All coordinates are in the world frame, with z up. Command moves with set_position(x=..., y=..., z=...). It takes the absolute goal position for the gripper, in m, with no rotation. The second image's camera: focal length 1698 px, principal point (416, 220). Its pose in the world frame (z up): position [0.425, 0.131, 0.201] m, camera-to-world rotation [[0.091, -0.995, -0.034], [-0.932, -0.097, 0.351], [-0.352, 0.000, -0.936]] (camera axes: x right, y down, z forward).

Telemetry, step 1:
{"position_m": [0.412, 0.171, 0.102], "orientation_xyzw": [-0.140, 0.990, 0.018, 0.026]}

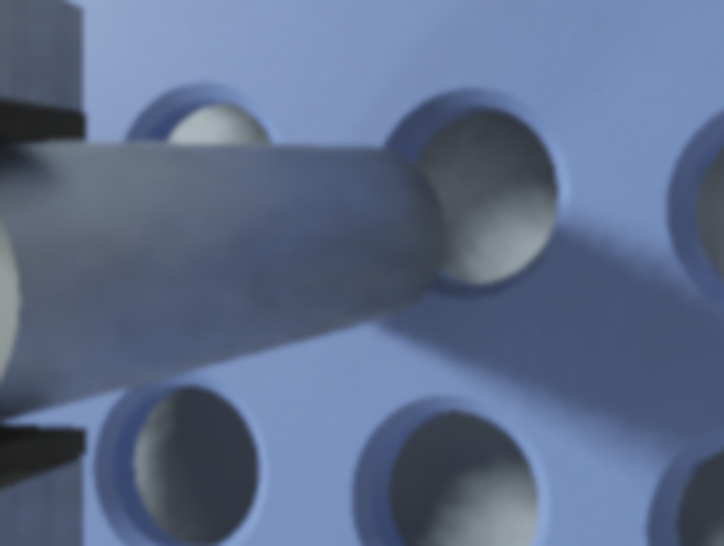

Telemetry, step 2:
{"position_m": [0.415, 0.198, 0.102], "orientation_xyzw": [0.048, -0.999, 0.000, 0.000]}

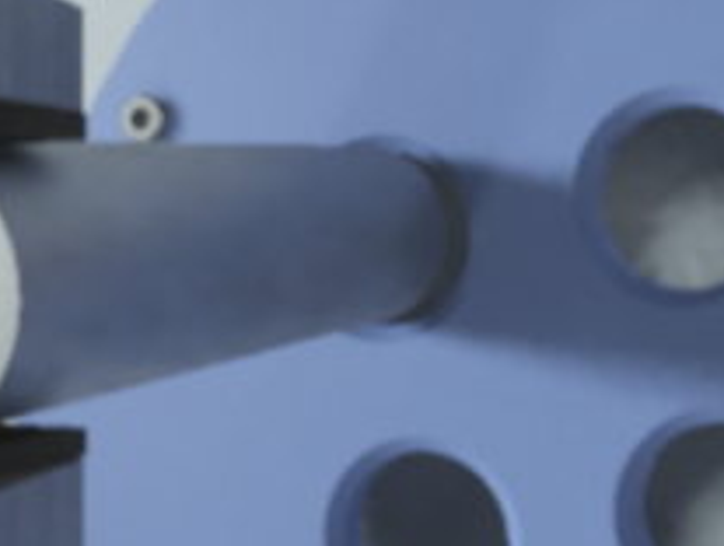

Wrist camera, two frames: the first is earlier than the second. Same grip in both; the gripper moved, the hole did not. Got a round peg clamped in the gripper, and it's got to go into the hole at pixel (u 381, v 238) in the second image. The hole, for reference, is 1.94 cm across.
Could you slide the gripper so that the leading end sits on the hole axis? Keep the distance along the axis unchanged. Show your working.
Now at [0.415, 0.198, 0.102]
Move by [0.000, -0.001, 0.000]
x: 0.415 + 0.000 = 0.415
y: 0.198 - 0.001 = 0.197
z: 0.102 + 0.000 = 0.102
=> set_position(x=0.415, y=0.197, z=0.102)
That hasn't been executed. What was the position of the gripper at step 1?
[0.412, 0.171, 0.102]
